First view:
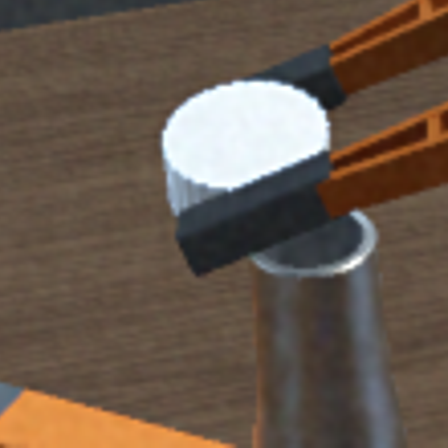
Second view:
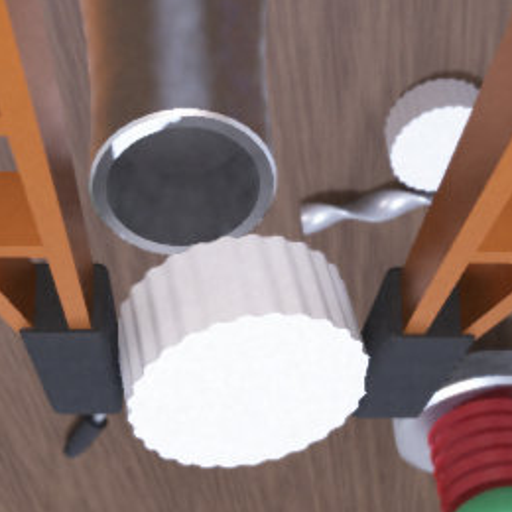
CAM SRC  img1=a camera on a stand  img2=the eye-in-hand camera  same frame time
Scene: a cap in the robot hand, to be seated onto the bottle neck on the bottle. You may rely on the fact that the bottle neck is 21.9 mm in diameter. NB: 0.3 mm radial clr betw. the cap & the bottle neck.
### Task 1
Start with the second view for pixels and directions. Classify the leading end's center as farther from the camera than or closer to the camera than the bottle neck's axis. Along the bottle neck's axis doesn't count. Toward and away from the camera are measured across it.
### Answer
Farther

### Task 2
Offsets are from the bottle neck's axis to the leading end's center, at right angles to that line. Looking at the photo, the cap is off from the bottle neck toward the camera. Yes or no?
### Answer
No

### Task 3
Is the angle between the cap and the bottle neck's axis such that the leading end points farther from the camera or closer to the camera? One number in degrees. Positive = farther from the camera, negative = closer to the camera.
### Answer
-1.0

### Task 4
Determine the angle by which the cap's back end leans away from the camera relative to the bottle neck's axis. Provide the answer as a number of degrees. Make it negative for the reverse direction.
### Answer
1.0

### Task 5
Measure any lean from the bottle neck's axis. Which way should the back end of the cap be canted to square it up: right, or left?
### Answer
It should be canted left.

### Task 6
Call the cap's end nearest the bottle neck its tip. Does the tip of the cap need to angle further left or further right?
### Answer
Further right
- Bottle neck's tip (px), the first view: [311, 237]
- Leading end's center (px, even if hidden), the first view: [251, 190]
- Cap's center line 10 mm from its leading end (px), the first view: [245, 140]
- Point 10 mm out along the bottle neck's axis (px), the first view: [305, 183]
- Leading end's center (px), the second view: [231, 320]
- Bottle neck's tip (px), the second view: [183, 189]
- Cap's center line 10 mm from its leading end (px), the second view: [247, 387]
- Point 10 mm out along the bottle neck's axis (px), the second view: [186, 251]
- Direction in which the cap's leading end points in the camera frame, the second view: [-0.16, -0.82, 0.56]
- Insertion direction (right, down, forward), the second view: [-0.03, -0.82, 0.57]
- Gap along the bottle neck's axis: 12.7 mm
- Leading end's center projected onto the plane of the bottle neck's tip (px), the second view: [225, 243]
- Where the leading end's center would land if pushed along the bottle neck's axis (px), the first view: [258, 258]
